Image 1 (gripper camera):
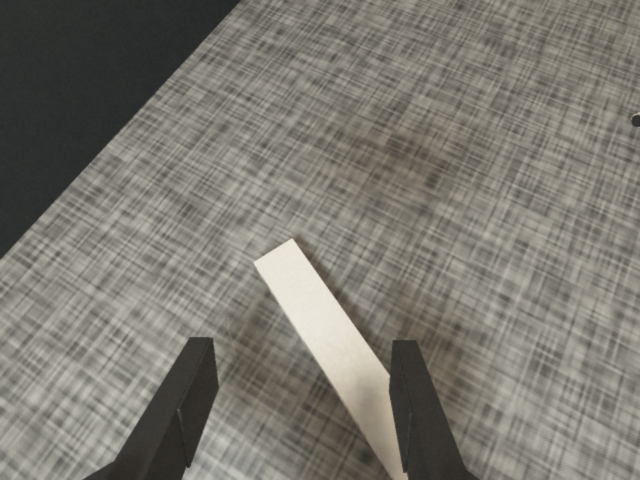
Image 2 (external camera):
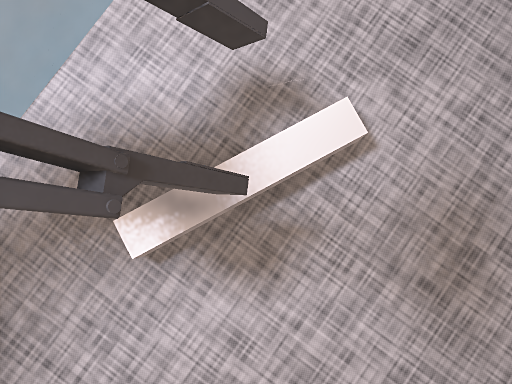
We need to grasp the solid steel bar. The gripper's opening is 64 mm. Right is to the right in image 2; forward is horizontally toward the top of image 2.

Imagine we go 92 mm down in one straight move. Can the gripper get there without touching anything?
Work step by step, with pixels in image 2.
Path of the gripper's tip: (240, 109) to (245, 148)
Height above the table: 84 mm to -7 mm
After 52 mm, a finger hits the solid steel bar at (224, 190).
Answer: No.
